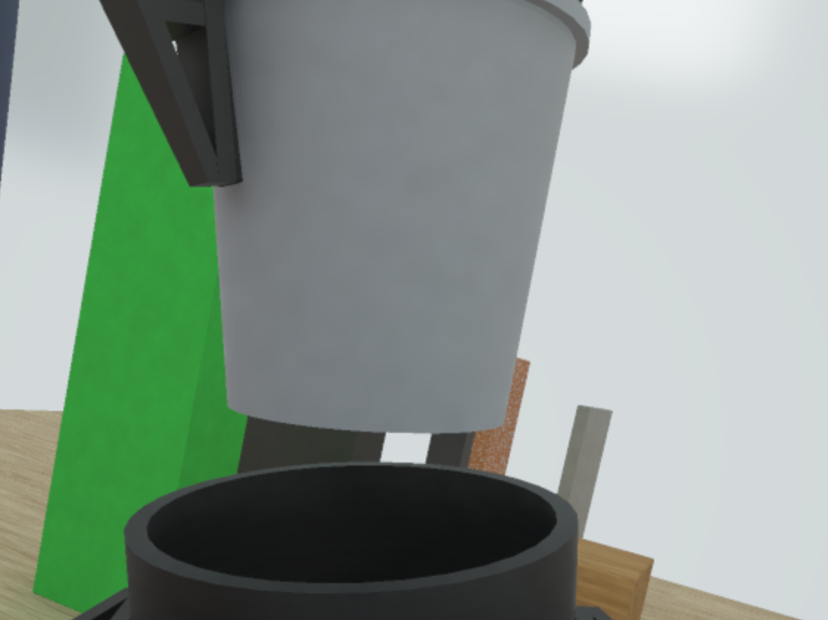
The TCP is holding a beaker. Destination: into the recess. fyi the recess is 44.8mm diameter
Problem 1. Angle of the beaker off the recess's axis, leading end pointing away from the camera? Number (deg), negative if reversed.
-1.8
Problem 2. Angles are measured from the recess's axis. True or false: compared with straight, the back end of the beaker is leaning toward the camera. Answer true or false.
false
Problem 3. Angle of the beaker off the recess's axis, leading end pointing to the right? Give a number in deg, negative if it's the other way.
-4.6
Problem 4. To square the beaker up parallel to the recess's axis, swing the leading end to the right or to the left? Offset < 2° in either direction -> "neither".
Right
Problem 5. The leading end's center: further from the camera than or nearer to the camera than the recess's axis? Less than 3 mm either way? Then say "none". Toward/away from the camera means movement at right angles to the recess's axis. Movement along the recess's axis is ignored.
Further
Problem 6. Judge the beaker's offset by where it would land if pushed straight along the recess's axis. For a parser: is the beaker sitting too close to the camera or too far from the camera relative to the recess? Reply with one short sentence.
It is too far from the camera.
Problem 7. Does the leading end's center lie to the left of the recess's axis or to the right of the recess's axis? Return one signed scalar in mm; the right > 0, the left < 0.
1.7
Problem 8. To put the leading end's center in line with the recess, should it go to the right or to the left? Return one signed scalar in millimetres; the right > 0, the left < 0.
-1.7
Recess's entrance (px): [354, 510]
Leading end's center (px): [367, 410]
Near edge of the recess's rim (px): [353, 583]
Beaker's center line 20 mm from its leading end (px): [377, 249]
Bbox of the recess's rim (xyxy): [147, 465, 556, 582]
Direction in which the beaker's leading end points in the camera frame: [-0.07, 0.99, 0.16]
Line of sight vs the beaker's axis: 82.7°
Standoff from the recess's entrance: 9.0 mm
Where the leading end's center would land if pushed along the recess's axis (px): [368, 480]
